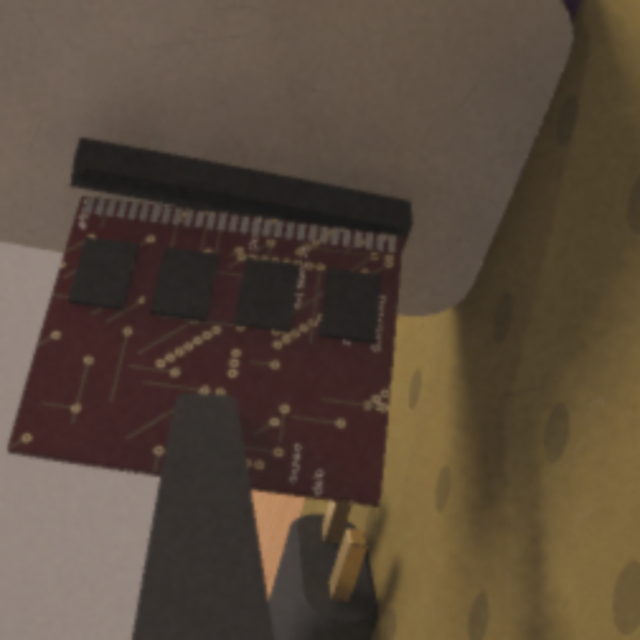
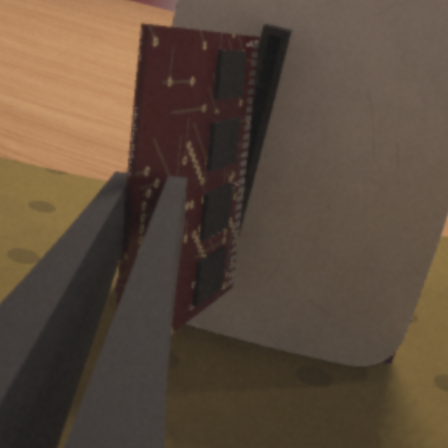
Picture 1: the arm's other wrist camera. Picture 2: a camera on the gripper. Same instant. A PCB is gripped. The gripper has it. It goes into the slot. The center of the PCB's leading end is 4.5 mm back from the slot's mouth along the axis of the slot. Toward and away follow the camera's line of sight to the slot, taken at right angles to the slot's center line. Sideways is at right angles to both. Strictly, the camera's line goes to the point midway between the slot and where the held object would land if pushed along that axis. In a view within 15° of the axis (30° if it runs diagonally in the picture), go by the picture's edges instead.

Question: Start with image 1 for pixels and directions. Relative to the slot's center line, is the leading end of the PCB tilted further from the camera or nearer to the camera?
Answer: nearer
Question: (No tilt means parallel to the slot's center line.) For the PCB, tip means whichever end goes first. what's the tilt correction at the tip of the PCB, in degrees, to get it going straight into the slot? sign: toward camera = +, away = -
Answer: -13.9°
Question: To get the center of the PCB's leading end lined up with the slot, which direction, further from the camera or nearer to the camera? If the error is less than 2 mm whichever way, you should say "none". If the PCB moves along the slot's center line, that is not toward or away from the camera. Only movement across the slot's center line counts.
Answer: none
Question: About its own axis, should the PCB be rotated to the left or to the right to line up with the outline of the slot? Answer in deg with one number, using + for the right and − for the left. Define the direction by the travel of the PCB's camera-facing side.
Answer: 9.2
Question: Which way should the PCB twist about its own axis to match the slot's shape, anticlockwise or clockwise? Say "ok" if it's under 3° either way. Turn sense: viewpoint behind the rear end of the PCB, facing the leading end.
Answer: clockwise
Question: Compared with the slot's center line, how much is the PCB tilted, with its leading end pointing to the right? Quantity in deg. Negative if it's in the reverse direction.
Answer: 5.4
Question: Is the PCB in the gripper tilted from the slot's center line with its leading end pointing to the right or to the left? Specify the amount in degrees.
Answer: 5.4° right
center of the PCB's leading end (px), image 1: [240, 217]
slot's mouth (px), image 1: [242, 204]
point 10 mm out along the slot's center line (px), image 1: [240, 237]
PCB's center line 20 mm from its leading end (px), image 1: [223, 309]
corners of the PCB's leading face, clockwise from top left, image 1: [86, 195], [398, 235], [397, 240], [87, 201]
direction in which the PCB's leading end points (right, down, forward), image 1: [0.14, -0.81, 0.57]
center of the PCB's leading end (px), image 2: [243, 165]
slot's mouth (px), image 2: [244, 161]
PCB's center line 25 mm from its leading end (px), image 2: [197, 182]
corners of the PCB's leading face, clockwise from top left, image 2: [252, 40], [259, 40], [233, 283], [226, 282]
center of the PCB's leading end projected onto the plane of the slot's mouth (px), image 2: [245, 160]
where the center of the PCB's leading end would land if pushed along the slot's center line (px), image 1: [241, 202]
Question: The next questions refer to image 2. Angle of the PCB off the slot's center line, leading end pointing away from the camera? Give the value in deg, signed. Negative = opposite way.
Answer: 0.7
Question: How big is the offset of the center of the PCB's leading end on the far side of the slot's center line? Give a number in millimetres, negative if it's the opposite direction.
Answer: -0.3
